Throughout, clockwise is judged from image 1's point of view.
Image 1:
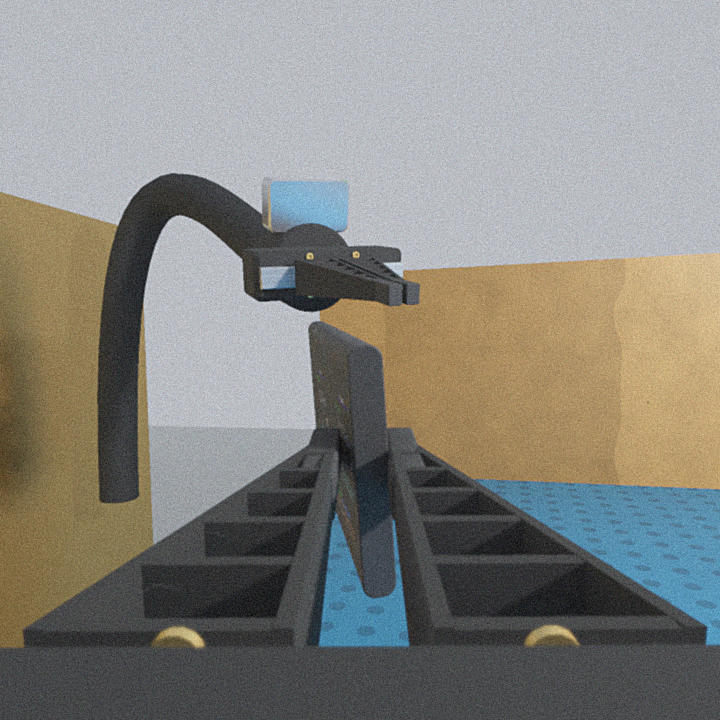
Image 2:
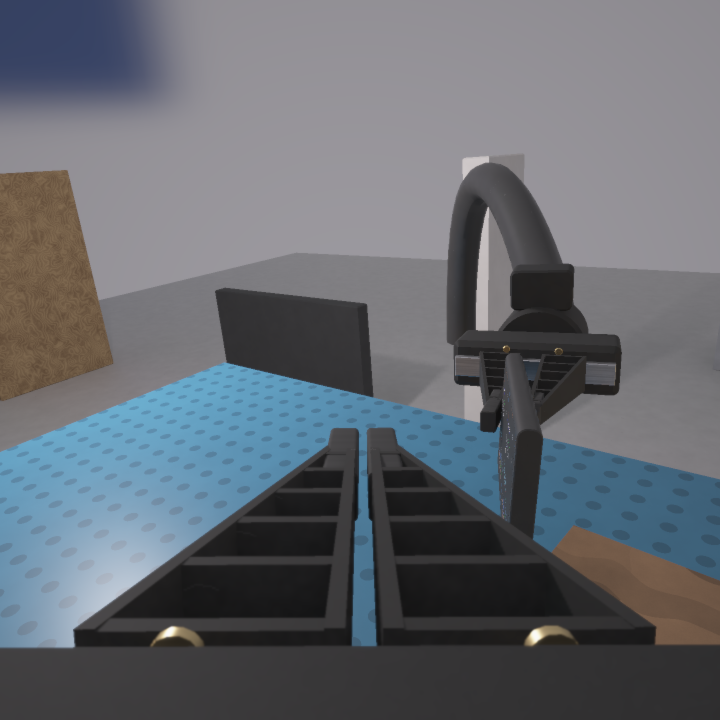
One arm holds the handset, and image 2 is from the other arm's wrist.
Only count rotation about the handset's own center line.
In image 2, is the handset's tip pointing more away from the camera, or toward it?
toward
